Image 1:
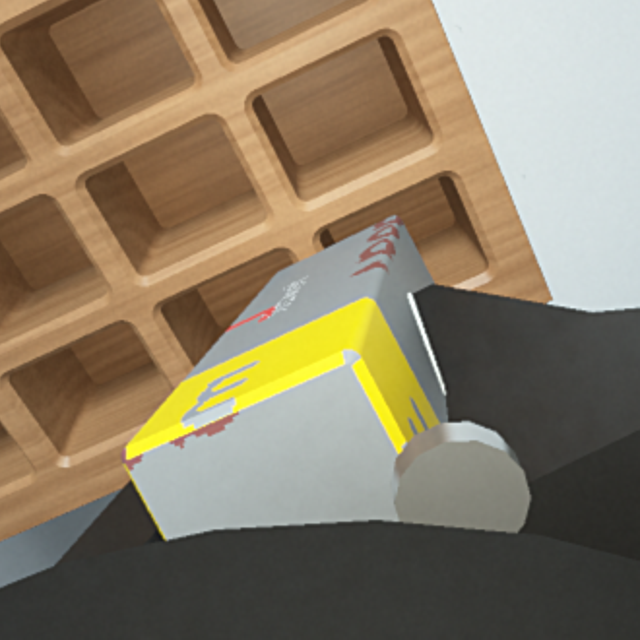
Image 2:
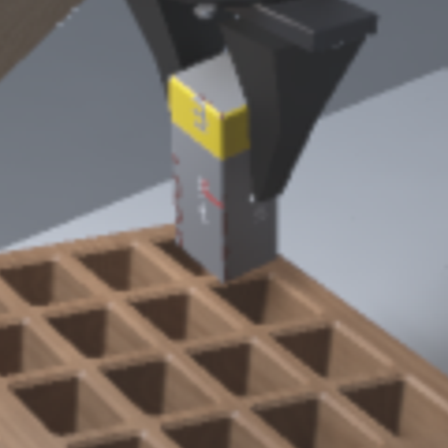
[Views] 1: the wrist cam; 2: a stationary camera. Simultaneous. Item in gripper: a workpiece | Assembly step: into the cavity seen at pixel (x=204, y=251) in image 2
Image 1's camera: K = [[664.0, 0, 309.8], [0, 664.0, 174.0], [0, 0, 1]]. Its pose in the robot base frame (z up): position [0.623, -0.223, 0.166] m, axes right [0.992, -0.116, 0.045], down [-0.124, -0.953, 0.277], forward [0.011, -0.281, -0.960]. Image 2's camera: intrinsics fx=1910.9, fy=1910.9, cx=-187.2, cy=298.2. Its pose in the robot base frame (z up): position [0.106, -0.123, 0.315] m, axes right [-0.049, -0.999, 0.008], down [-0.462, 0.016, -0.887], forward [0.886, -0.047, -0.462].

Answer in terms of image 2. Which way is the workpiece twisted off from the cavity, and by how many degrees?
Counterclockwise, 4°
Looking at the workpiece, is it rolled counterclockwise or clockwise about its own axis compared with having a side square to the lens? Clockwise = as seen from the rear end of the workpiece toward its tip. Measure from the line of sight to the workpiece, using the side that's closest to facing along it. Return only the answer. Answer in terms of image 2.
Counterclockwise
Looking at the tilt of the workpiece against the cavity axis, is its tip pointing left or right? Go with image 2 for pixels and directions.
Right
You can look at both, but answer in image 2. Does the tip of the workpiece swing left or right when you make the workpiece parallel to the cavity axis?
Left
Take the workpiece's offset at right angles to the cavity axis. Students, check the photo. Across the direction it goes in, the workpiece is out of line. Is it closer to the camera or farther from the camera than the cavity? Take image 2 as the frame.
Closer
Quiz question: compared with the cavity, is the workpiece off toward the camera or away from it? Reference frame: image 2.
Toward it
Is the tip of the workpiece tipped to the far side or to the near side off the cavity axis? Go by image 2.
Far side
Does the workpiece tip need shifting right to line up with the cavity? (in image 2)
No
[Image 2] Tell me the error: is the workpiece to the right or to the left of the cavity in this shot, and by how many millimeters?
To the right, 7 millimeters
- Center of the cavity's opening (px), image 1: [406, 254]
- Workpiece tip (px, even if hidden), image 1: [360, 292]
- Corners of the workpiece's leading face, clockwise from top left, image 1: [280, 275], [396, 218], [444, 310], [326, 363]
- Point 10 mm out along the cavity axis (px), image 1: [417, 277]
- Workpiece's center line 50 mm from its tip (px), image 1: [307, 430]
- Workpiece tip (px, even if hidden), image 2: [226, 251]
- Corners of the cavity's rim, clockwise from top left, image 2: [151, 239], [210, 229], [257, 264], [197, 275]
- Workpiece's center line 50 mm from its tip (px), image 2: [224, 120]
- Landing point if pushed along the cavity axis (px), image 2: [224, 265]
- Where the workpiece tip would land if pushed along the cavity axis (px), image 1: [357, 281]
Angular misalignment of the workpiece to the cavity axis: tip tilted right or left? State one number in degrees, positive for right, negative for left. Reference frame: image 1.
10
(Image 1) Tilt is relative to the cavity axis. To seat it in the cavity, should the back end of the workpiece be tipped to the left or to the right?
right
